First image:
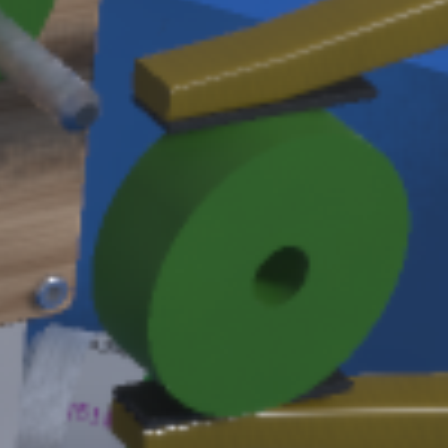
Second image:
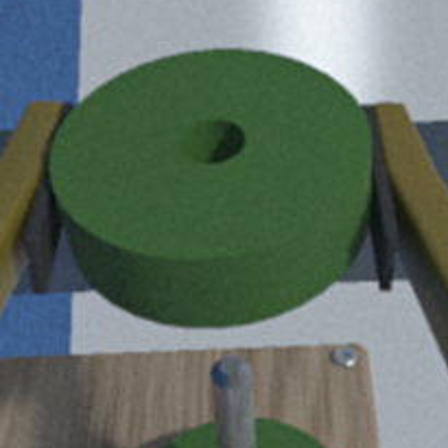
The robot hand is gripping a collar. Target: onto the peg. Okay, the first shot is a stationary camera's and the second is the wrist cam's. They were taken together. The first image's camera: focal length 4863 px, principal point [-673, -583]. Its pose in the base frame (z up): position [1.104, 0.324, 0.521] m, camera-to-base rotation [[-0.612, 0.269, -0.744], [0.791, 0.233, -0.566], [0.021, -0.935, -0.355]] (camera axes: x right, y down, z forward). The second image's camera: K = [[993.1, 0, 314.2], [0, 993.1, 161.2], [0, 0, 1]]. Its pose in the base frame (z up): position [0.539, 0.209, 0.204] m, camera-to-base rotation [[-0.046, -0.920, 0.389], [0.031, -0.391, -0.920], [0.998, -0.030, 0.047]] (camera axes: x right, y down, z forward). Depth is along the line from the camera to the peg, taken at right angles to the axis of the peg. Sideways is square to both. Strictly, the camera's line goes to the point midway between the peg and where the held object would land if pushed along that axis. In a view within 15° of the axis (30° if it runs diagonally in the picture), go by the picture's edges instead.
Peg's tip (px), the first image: [86, 115]
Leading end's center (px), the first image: [220, 227]
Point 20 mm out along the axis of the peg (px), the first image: [166, 184]
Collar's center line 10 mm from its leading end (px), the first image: [266, 265]
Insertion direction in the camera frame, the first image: [-0.40, -0.33, 0.85]
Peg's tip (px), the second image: [230, 365]
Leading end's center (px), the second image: [220, 212]
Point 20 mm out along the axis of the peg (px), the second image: [224, 275]
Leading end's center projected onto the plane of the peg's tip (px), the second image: [231, 367]
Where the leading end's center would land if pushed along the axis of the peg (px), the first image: [88, 114]
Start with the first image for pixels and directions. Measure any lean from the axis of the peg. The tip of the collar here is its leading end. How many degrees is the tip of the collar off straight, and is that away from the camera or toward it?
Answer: 4.0°, toward the camera
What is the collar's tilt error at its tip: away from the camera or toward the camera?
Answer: The tip is off by 4.0° toward the camera.
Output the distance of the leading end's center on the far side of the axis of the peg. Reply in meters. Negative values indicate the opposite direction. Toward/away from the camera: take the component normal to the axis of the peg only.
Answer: 0.000
